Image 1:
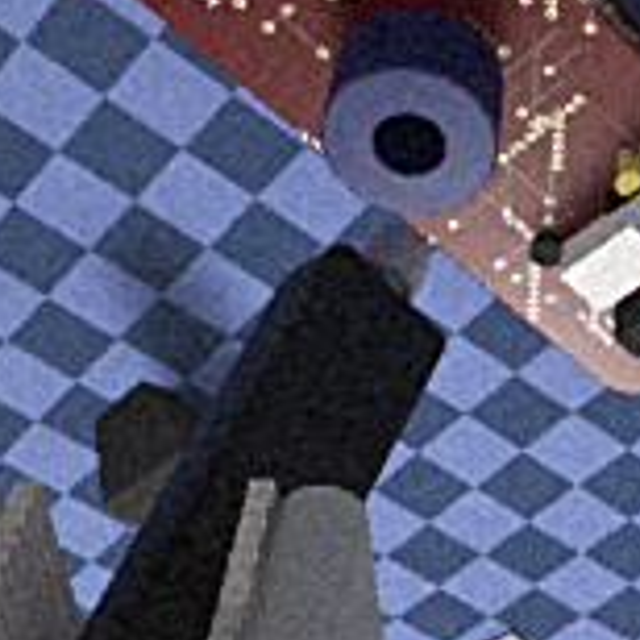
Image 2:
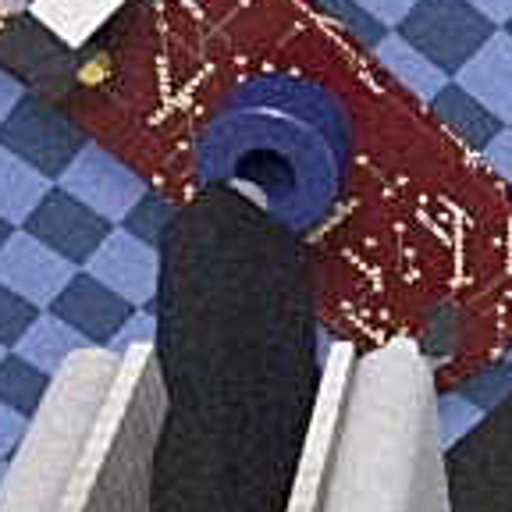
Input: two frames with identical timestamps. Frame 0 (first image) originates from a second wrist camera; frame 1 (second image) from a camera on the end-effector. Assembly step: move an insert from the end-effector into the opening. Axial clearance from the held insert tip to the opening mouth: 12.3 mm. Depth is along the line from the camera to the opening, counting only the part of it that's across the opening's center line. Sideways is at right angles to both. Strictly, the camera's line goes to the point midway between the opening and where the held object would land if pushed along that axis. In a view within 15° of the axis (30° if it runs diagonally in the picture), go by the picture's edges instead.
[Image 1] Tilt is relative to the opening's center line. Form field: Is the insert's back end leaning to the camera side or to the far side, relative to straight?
The back end leans 4° to the far side.

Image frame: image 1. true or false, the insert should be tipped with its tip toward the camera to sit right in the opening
false
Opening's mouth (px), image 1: (409, 145)
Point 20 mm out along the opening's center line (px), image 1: (390, 269)
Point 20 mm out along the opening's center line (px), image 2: (225, 257)
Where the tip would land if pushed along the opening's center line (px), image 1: (412, 171)
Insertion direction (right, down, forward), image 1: [0.00, -0.70, 0.72]
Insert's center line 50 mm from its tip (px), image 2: (239, 461)
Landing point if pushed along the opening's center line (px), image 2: (261, 152)
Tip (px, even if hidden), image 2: (236, 200)
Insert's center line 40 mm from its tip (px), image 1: (234, 551)

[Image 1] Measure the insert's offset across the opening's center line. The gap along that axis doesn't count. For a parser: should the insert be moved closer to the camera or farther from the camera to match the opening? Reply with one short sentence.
It should be moved closer to the camera.

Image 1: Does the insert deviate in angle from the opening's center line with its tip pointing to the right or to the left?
Right

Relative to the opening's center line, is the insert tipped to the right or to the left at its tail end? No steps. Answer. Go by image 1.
Left
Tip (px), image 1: (401, 245)
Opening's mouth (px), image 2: (265, 175)
